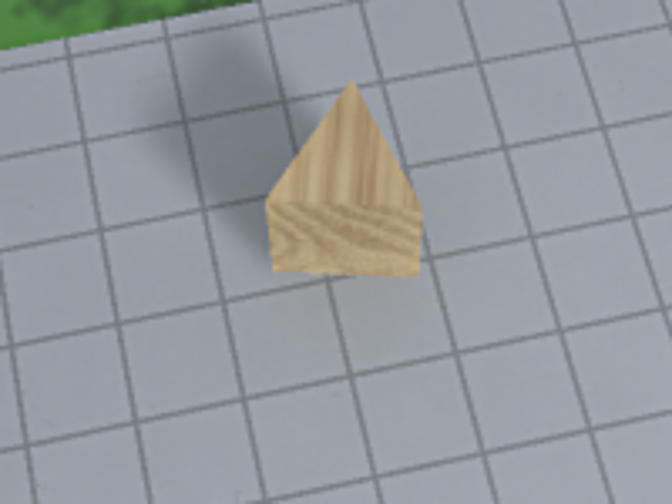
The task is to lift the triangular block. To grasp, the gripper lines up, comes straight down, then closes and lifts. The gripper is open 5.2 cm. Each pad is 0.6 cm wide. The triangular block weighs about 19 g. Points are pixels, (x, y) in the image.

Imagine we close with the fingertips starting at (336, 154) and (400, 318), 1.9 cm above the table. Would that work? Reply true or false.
false
